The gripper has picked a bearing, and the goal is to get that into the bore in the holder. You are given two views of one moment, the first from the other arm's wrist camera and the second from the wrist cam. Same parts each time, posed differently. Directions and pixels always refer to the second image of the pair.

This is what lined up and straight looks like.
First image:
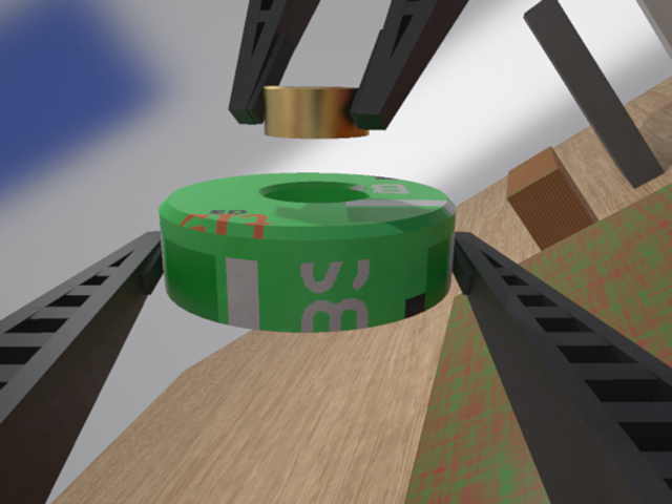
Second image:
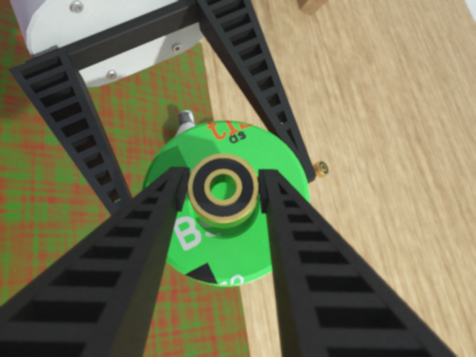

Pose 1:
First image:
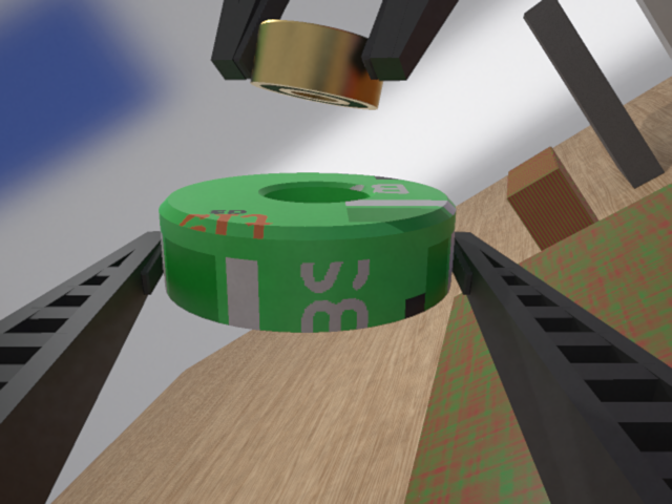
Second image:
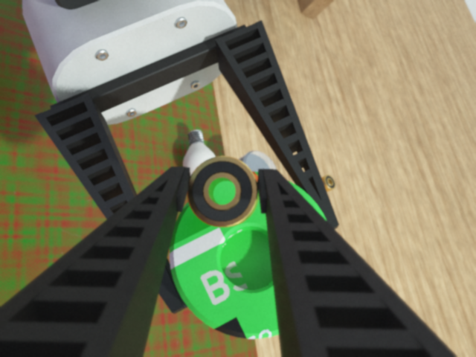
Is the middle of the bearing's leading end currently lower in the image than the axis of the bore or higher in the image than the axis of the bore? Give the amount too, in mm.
16.4 mm higher
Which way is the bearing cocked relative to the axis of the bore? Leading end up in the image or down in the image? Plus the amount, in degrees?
10° up
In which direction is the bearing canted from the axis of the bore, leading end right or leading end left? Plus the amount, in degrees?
7° right
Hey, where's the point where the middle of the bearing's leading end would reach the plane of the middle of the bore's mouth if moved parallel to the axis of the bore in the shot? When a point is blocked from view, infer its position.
[226, 207]
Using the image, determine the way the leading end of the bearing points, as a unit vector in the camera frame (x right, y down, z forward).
[0.10, 0.13, 0.99]

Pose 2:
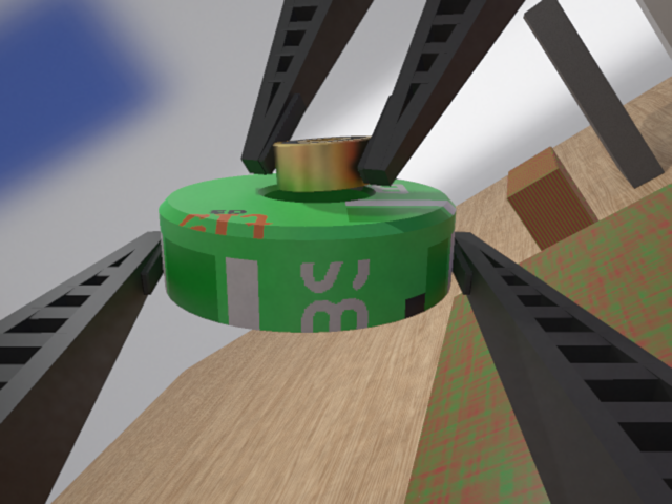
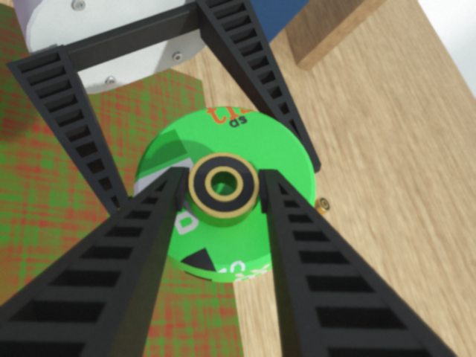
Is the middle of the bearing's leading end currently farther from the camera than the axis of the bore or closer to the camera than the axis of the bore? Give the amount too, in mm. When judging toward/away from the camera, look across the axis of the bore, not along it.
3.2 mm closer
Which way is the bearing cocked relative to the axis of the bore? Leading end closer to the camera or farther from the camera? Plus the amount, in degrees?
0°
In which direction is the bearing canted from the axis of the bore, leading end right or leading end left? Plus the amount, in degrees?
5° left
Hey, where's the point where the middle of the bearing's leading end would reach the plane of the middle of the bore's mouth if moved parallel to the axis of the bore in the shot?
[221, 196]
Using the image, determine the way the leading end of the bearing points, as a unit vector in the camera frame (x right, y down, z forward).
[-0.11, 0.43, 0.90]

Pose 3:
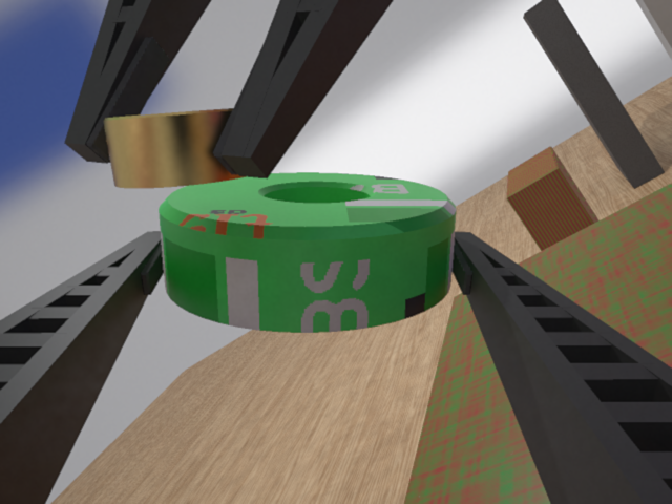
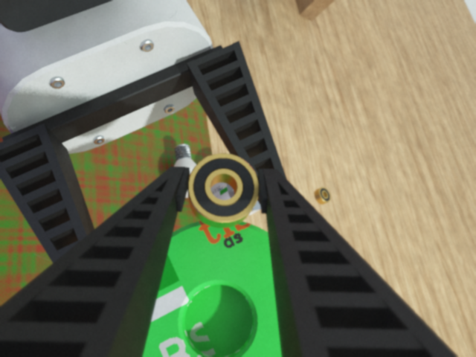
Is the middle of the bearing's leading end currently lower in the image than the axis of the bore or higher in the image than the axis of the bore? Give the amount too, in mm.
34.9 mm higher
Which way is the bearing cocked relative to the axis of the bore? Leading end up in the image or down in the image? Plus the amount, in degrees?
0°
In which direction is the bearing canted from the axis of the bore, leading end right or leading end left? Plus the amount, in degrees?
5° left
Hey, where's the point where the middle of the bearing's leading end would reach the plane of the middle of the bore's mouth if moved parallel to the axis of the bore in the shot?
[222, 201]
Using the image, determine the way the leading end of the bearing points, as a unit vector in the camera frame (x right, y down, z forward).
[-0.11, 0.31, 0.95]

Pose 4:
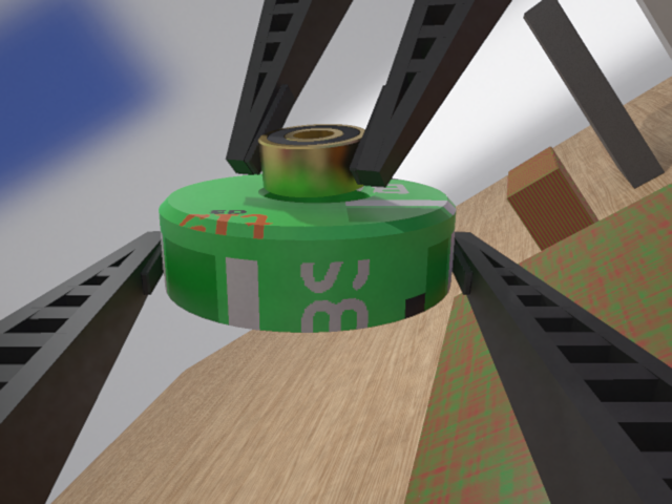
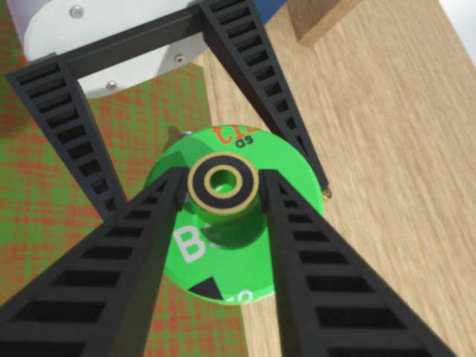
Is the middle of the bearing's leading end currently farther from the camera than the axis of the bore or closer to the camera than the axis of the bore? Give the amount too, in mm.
4.0 mm farther
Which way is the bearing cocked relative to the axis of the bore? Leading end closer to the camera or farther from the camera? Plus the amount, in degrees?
8° closer
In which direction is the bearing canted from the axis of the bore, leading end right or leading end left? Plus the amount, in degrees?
0°
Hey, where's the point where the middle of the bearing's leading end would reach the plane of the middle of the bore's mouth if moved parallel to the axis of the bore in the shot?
[223, 198]
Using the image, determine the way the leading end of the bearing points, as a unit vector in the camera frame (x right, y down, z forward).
[-0.02, 0.50, 0.87]

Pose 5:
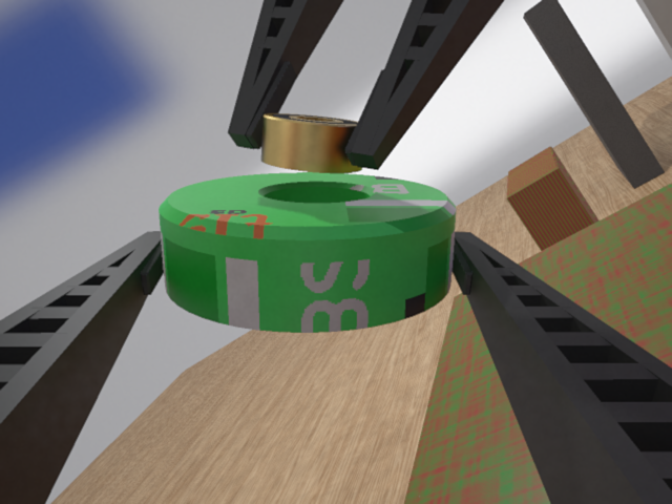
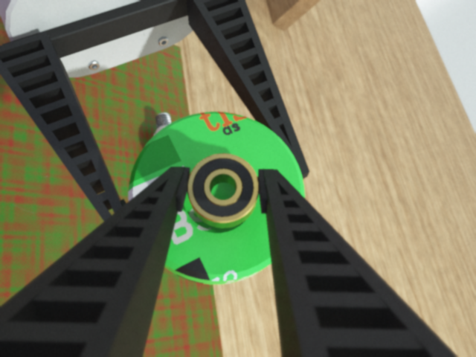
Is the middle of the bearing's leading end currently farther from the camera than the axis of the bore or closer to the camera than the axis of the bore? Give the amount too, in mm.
0.6 mm closer
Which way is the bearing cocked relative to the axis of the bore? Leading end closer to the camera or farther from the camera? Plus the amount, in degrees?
3° farther
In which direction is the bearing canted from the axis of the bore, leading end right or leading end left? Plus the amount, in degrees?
4° right
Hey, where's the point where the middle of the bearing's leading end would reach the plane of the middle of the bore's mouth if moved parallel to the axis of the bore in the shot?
[222, 199]
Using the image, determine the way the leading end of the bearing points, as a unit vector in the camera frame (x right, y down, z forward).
[-0.02, 0.30, 0.95]
